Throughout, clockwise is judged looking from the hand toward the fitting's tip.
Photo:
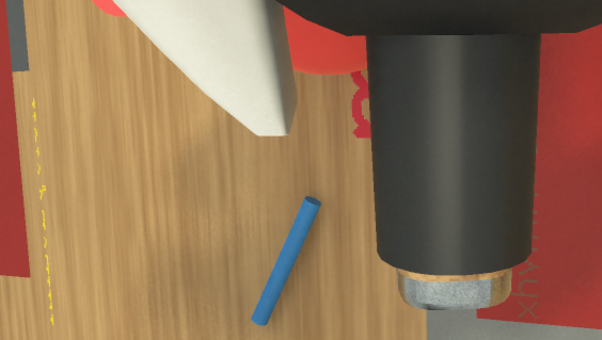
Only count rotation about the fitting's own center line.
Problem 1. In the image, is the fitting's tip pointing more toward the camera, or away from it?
Away

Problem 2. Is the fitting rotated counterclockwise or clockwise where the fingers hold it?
Counterclockwise
